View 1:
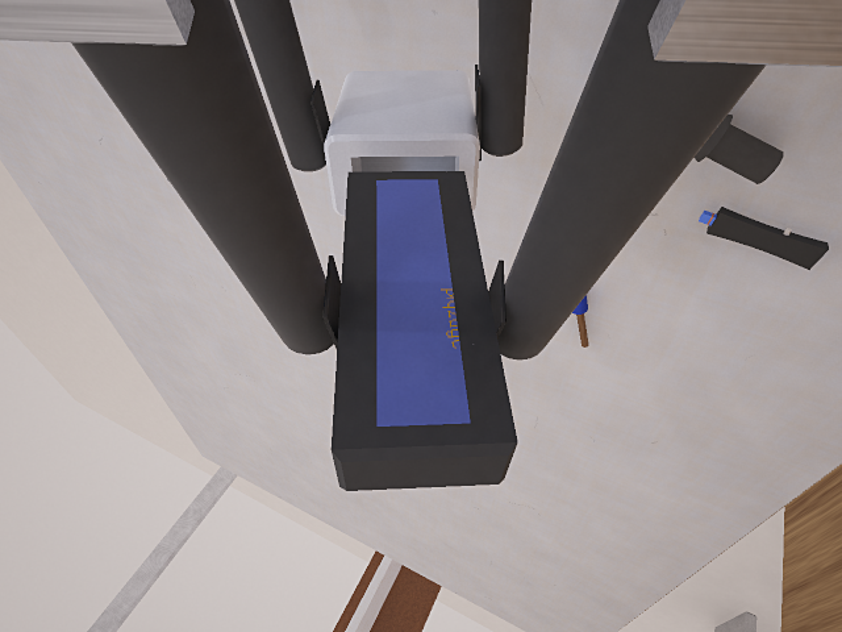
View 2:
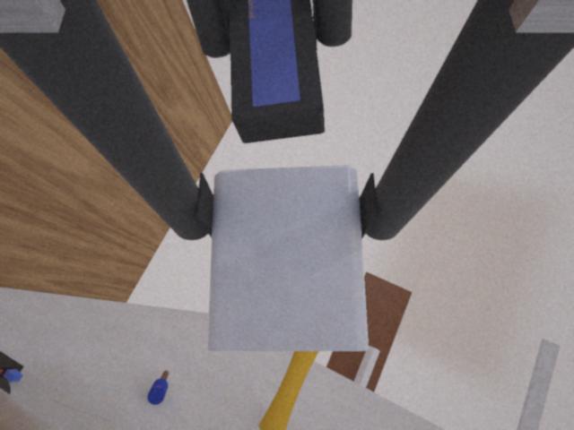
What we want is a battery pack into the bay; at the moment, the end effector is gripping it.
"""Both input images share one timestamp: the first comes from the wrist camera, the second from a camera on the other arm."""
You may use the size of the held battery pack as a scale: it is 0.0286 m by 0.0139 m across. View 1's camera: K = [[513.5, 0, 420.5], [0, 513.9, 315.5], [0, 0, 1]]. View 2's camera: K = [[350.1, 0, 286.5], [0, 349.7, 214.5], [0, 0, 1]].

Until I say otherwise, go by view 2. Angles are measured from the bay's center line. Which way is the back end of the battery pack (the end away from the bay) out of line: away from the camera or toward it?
Away from the camera
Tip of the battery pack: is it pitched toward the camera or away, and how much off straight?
Toward, 6°
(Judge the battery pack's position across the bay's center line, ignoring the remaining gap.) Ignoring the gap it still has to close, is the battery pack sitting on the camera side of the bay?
Yes
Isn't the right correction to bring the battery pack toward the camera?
No
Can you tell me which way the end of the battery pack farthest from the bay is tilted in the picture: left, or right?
Left
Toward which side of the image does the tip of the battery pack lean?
Right
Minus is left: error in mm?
-1 mm
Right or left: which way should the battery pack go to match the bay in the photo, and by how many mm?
Right, 1 mm
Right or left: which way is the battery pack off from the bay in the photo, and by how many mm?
Left, 1 mm
